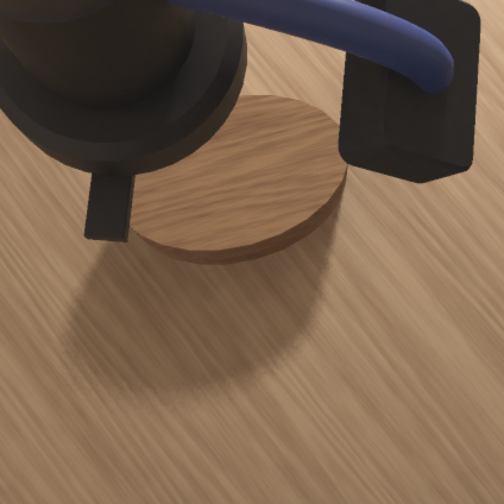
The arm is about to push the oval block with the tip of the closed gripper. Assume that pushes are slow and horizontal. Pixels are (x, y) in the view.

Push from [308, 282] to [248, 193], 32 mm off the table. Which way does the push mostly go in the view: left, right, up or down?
up

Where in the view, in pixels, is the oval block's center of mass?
[235, 182]

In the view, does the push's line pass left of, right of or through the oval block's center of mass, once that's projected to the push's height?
Through it

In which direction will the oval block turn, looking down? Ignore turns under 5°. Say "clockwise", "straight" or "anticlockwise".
straight
